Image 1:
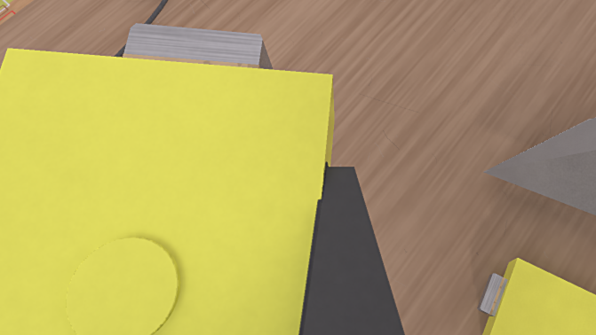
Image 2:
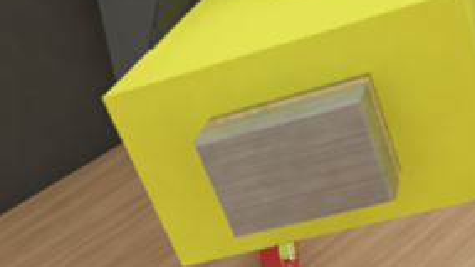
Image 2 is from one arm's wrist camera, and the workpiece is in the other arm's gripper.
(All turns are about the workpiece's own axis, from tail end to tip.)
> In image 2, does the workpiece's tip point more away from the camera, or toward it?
toward

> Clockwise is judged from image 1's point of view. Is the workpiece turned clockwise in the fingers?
yes
